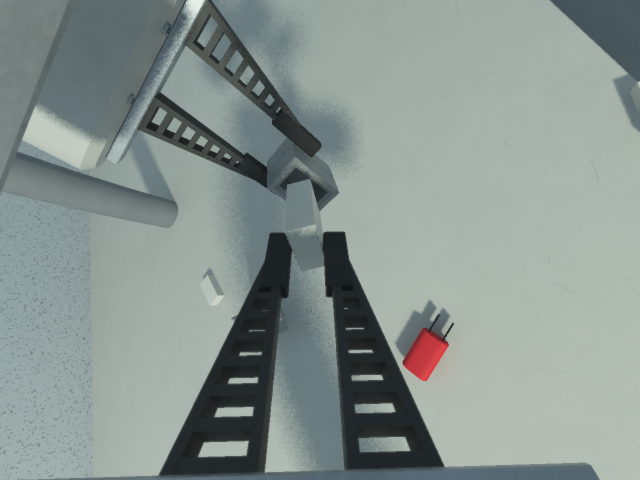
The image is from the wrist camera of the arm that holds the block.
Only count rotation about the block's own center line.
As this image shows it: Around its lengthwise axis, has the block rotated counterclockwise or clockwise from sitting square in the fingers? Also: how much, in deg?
Counterclockwise, 13.4°

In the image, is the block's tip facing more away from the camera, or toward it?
Away

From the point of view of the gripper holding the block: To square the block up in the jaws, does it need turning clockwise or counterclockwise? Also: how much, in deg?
Clockwise, 13.4°

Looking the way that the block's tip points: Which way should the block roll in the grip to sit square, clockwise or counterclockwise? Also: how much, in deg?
Clockwise, 13.4°
